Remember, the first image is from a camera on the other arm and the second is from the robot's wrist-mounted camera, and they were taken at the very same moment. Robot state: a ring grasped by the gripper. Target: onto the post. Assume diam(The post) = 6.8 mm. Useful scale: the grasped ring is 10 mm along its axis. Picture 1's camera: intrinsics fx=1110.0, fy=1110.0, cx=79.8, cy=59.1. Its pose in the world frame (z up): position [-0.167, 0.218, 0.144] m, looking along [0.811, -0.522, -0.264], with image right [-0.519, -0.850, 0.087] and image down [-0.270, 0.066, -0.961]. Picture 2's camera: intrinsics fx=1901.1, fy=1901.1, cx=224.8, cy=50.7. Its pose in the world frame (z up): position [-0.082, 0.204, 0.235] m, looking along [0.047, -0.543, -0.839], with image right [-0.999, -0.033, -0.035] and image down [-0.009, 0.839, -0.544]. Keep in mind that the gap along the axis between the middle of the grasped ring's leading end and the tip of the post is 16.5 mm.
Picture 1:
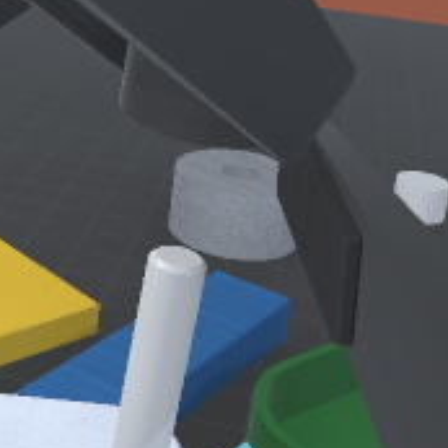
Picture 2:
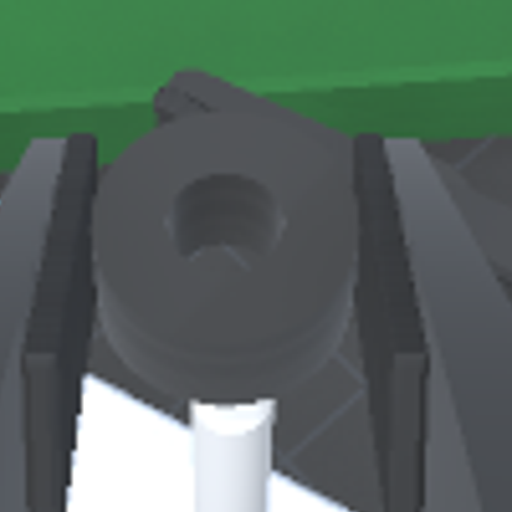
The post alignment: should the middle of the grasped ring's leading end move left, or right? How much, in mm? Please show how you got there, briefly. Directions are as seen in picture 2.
Leading end at (225, 291), post at (232, 391)
Gap along the axis ≈ 16.5 mm
Pushed straight on, it lands at (225, 391)
Its miss has a component of 7.2 px left
Scale that way ≈ 12.24 px/mm
Offset = 7.2 / 12.24 = 0.6 mm
Final answer: Right, 0.6 mm
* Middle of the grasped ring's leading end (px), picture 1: (202, 119)
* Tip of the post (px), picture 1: (178, 256)
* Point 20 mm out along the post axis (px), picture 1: (211, 91)
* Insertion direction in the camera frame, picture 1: [-0.16, 0.95, 0.26]
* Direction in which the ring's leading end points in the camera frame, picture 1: [-0.16, 0.95, 0.26]
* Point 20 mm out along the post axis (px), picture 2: (233, 268)
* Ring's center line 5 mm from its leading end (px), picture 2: (225, 257)
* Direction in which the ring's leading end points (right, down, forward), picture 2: [0.00, 0.59, 0.80]
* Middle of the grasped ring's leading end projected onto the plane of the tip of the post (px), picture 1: (175, 254)

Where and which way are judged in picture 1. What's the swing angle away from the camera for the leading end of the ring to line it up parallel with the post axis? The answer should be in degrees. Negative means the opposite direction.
0
